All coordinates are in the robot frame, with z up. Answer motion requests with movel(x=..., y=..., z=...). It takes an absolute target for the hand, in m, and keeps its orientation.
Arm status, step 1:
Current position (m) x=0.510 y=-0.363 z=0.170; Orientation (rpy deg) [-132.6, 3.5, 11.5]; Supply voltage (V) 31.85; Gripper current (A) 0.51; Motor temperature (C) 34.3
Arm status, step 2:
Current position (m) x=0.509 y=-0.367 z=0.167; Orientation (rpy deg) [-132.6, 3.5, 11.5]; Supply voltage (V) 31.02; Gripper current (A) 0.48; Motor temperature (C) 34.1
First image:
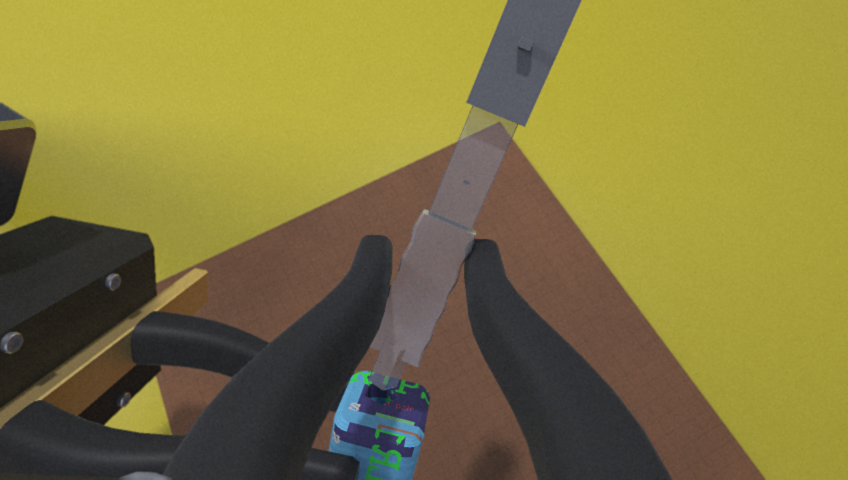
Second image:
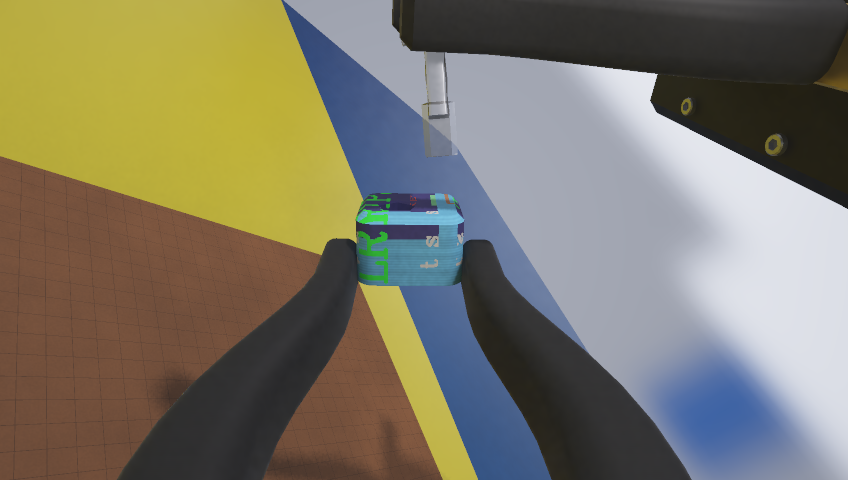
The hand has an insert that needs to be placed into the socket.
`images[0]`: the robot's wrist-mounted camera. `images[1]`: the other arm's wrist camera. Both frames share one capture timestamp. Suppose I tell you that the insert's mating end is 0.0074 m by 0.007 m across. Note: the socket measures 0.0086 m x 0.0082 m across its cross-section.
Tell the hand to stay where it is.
movel(x=0.509, y=-0.367, z=0.167)
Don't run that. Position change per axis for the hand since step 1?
x=-0.001 y=-0.004 z=-0.003
